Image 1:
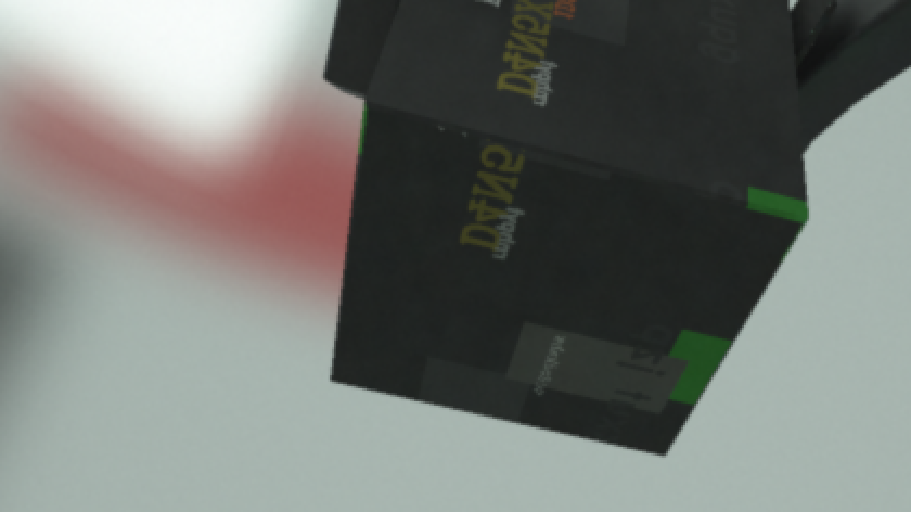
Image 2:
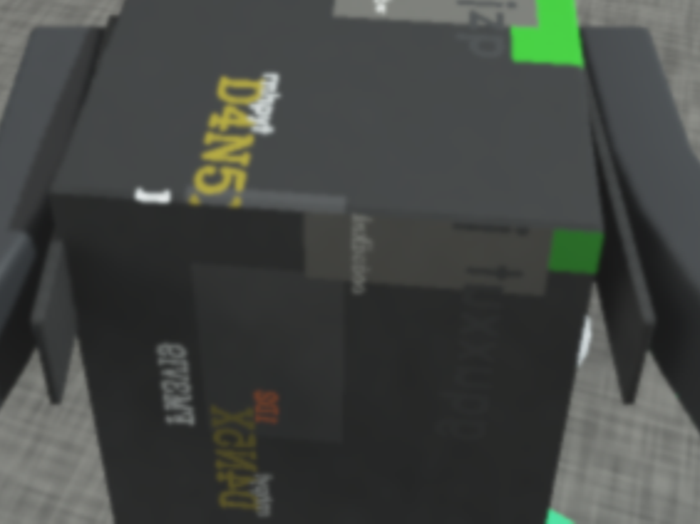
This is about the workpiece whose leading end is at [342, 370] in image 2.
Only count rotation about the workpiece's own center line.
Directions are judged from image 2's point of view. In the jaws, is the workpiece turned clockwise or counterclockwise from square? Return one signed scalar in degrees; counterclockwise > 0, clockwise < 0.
-5

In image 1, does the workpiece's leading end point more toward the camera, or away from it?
toward

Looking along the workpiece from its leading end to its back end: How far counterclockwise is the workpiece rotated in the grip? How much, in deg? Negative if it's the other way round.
5

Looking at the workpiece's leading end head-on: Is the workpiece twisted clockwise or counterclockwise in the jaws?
counterclockwise
